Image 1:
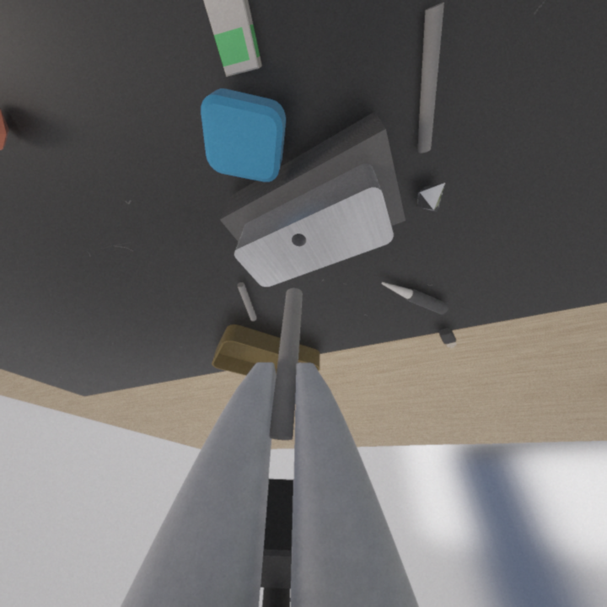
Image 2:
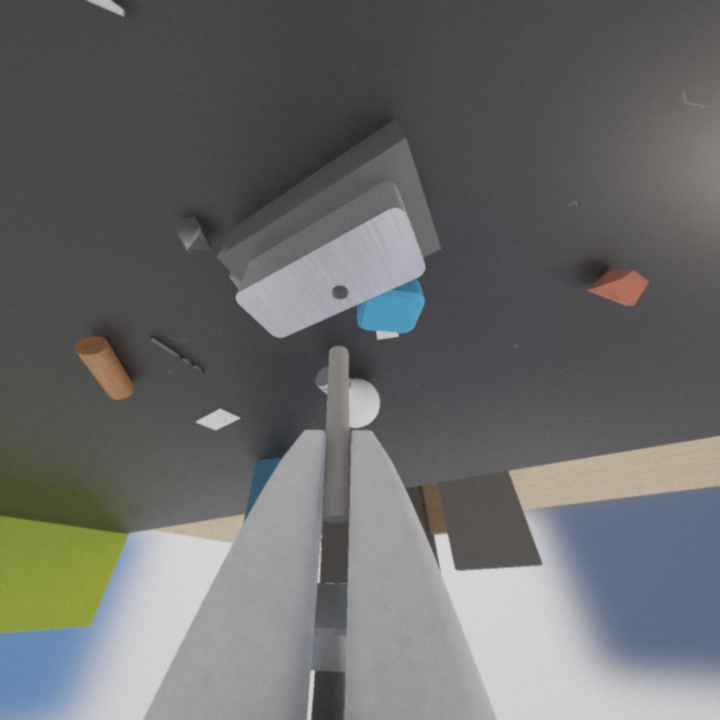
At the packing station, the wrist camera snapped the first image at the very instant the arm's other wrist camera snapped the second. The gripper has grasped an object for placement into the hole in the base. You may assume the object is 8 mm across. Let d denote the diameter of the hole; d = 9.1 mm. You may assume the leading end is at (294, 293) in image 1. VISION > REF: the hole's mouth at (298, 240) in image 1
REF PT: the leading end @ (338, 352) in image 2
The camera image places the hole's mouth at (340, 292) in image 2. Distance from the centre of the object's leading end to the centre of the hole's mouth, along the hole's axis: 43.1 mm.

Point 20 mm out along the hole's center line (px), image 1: (296, 261)
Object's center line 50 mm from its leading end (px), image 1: (284, 397)
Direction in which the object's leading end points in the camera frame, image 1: [0.06, -0.78, 0.62]
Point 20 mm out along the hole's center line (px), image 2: (339, 318)
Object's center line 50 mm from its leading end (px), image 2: (337, 471)
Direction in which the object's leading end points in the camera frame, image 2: [-0.03, -0.75, 0.66]
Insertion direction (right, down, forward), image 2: [-0.03, -0.77, 0.64]
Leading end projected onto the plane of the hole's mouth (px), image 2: (339, 290)
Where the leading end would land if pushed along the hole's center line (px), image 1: (299, 241)

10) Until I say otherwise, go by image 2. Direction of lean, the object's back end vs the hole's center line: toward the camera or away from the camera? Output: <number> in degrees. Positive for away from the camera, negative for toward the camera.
-1.7

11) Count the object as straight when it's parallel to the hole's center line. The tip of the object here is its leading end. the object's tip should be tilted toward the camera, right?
yes

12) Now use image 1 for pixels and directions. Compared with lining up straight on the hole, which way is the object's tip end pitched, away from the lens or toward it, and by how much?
Toward the lens, 1.7°

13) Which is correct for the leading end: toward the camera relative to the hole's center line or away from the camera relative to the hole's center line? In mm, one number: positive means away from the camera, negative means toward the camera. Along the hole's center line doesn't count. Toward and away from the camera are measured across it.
1.1
